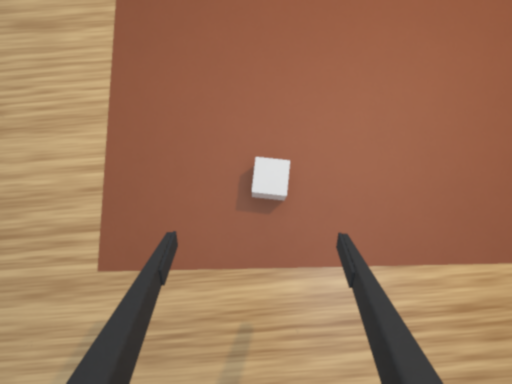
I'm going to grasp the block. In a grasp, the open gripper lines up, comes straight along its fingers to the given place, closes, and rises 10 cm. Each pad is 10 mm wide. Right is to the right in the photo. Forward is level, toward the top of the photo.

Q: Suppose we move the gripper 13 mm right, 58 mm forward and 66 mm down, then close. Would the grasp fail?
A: No.

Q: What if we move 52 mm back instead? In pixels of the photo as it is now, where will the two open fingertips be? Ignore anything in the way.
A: (172, 343) and (341, 345)

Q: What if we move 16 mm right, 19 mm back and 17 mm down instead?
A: (210, 272) and (359, 274)

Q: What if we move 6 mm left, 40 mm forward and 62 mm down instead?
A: (191, 187) and (306, 188)

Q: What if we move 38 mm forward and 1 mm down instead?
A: (180, 168) and (333, 169)

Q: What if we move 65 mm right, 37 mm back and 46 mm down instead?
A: (293, 299) and (425, 300)

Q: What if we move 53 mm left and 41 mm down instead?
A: (111, 241) and (240, 242)

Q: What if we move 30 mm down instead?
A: (188, 240) and (325, 241)

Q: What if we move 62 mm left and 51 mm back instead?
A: (49, 340) and (217, 342)
